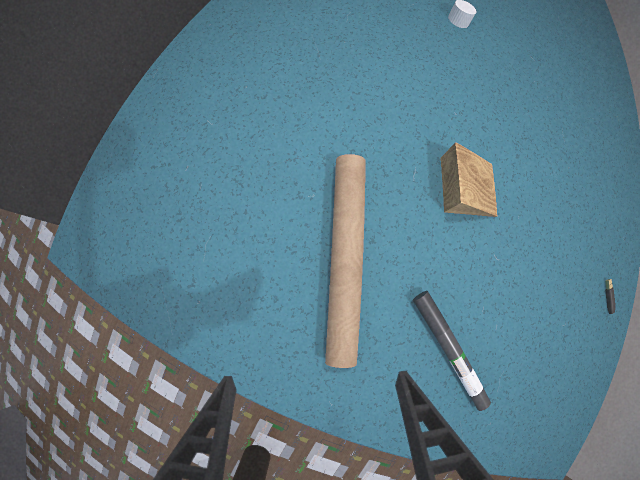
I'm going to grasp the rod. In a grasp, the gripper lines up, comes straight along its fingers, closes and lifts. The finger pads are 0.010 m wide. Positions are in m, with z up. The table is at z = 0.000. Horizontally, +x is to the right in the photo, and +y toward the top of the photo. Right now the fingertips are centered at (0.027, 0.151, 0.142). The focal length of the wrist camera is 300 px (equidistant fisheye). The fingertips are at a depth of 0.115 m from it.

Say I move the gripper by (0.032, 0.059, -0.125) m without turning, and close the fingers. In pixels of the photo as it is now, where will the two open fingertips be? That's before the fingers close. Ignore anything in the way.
(311, 263) and (393, 261)

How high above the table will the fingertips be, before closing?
0.018 m

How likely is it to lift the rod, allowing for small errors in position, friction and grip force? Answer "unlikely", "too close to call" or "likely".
likely

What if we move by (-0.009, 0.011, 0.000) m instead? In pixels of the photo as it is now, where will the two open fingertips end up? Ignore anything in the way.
(212, 357) and (376, 356)

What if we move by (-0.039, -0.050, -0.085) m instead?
(215, 404) and (308, 407)
